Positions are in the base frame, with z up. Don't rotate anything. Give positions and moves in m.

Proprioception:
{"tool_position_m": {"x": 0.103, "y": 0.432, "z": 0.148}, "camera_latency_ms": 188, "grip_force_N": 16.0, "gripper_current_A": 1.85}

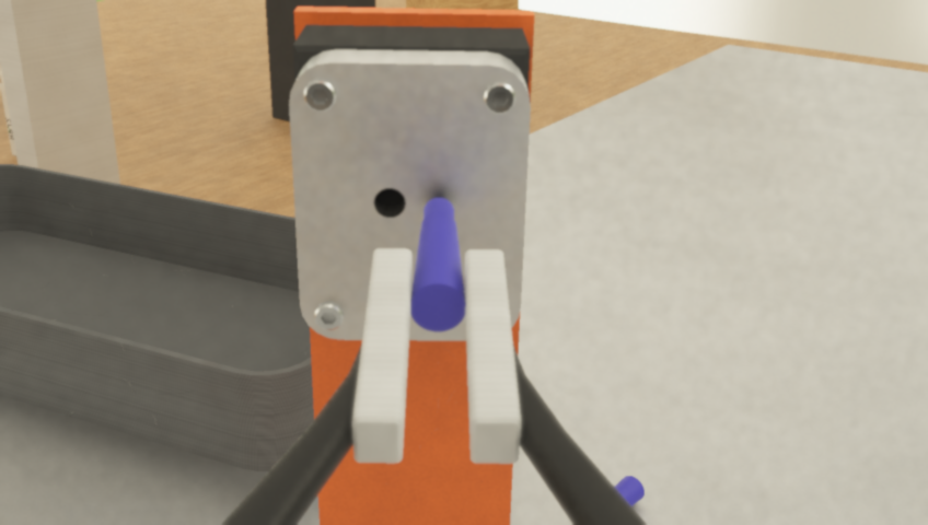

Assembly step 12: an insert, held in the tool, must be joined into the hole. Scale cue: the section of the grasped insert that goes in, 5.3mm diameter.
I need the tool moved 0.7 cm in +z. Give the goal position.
{"x": 0.103, "y": 0.432, "z": 0.155}
